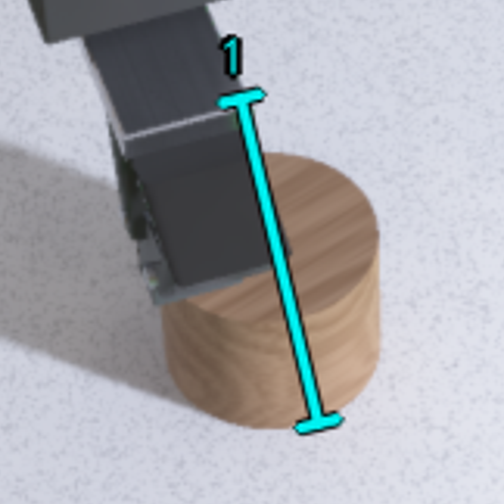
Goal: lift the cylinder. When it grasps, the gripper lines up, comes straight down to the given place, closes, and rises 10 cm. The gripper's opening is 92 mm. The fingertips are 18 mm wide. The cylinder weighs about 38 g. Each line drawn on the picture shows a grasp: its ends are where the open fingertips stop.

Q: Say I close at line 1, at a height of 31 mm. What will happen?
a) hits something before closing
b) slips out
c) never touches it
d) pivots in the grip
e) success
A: e
